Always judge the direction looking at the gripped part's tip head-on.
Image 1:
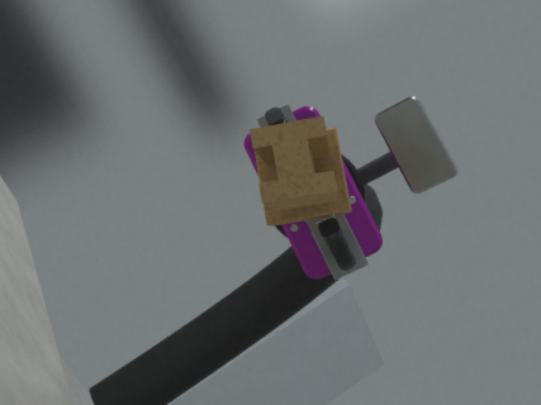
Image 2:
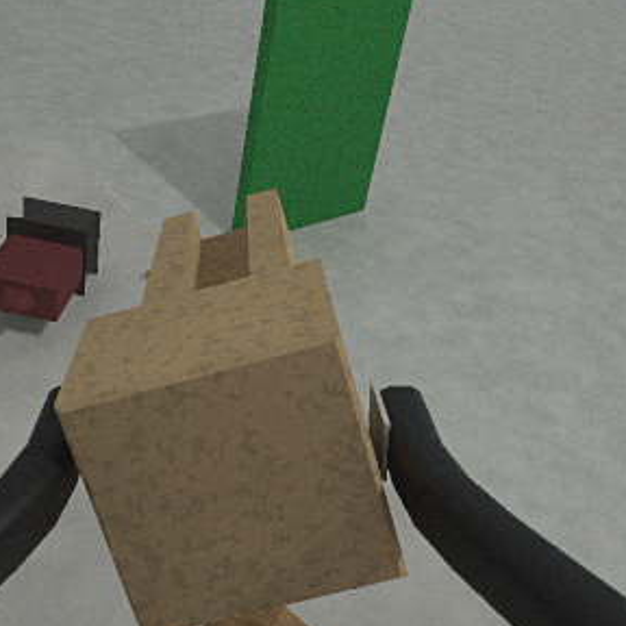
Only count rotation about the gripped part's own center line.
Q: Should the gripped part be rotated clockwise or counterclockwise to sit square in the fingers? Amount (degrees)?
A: 16° counterclockwise

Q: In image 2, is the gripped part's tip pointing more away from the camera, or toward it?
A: away

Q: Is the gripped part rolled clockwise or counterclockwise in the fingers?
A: clockwise
